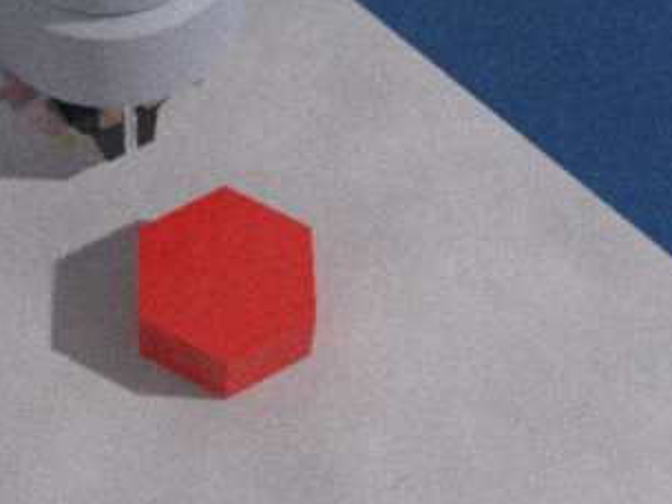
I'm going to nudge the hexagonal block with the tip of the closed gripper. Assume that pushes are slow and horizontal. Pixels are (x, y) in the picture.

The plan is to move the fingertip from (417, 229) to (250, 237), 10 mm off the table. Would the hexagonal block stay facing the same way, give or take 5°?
No
